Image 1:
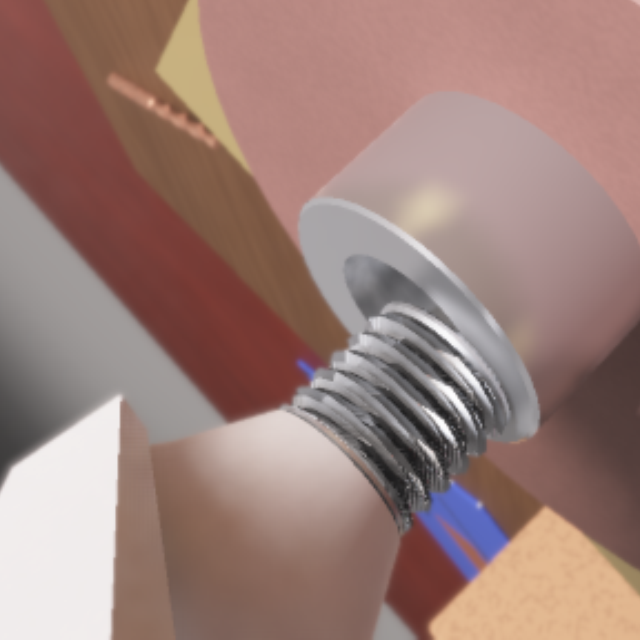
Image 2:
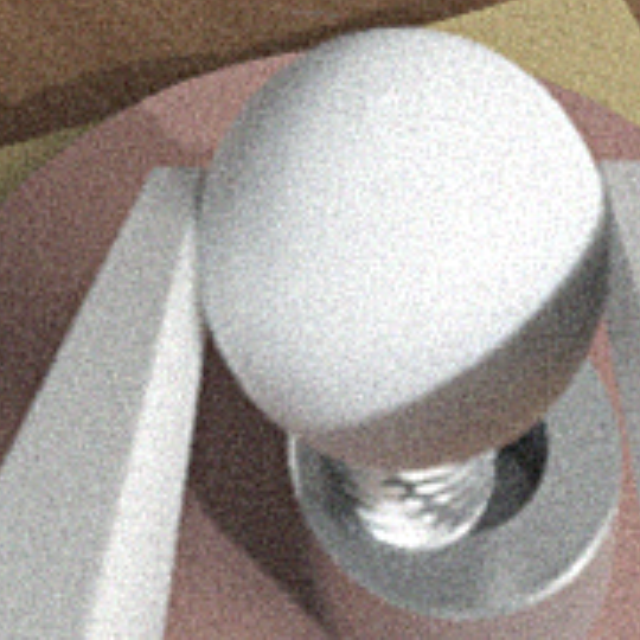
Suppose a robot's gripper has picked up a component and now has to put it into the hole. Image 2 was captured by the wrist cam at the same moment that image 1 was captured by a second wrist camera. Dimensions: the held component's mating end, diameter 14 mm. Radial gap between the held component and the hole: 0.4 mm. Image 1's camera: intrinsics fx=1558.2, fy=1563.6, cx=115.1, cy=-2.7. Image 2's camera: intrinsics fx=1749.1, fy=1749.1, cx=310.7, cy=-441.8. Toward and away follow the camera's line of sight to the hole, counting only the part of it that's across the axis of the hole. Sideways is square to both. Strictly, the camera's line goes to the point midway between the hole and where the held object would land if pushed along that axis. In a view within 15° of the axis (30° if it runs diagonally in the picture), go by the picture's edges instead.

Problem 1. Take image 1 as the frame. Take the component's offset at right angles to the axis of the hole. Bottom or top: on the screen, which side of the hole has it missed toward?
bottom
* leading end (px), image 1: (447, 362)
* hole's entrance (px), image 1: (409, 323)
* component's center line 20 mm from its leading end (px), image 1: (281, 531)
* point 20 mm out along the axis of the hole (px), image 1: (242, 488)
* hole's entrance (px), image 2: (455, 437)
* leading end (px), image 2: (407, 464)
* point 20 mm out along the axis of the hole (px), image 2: (456, 297)
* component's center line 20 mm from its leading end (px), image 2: (403, 326)
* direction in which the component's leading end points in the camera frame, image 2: [0.04, 0.80, 0.60]
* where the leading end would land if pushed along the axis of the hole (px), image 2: (407, 465)
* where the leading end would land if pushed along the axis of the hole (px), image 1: (448, 361)
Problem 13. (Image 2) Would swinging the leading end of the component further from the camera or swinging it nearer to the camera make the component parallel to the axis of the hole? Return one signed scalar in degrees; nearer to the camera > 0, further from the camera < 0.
0
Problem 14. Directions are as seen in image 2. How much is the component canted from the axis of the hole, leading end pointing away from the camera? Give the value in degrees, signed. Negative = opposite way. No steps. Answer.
0
